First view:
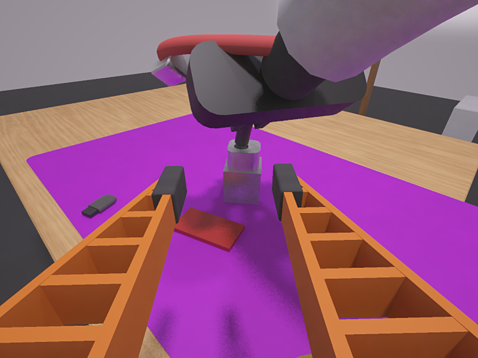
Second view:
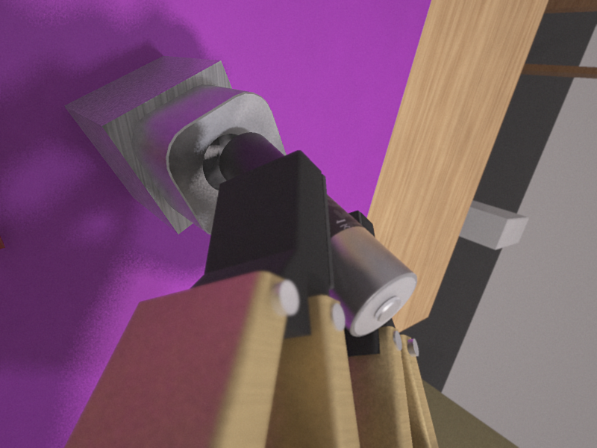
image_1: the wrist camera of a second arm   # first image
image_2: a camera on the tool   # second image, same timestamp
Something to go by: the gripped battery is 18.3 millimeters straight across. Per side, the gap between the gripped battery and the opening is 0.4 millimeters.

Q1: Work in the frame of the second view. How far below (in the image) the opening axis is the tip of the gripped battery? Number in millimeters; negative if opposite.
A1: -3
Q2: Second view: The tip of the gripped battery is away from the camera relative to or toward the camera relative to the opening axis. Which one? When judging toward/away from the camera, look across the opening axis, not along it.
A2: away
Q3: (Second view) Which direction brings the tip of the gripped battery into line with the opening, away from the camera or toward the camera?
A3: toward
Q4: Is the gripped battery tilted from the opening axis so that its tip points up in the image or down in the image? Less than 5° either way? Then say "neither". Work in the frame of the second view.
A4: up
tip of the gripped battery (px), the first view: [241, 142]
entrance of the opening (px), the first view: [241, 146]
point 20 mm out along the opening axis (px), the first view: [241, 131]
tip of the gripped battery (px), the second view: [245, 158]
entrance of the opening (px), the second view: [229, 163]
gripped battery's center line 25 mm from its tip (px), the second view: [285, 201]
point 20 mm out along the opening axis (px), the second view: [267, 180]
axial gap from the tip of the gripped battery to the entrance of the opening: 4 mm
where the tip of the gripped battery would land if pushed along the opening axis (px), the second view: [238, 155]
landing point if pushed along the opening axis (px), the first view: [241, 144]
